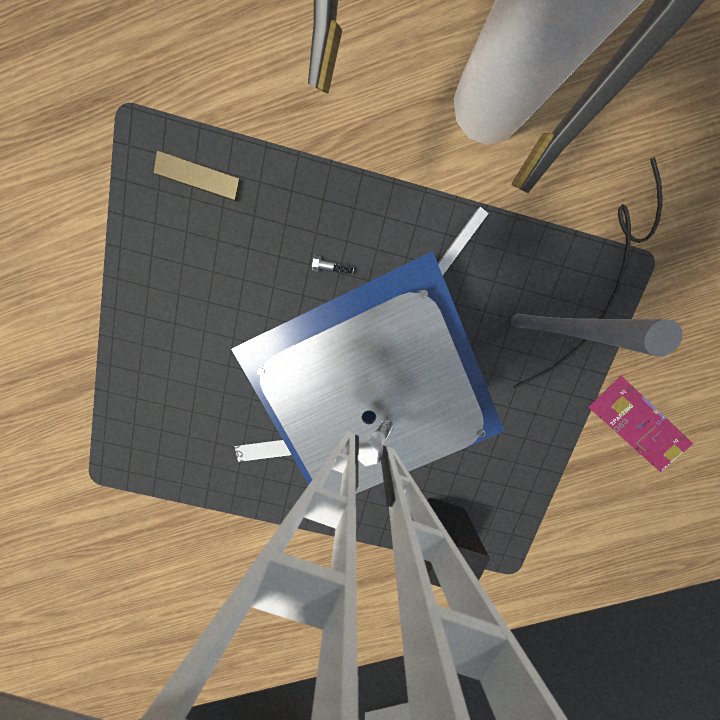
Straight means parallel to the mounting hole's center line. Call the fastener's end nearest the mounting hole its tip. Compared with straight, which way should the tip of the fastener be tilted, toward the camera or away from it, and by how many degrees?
Toward the camera, 6°

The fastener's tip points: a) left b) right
b

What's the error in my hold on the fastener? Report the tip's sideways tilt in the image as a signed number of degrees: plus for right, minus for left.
20°

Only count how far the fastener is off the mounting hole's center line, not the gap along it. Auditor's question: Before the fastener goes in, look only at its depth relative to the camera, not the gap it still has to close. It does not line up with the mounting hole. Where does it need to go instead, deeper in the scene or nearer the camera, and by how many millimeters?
Nearer the camera, 3.9 mm

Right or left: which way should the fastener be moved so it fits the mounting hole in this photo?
left

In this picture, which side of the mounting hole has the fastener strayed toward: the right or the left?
It has strayed toward the right.
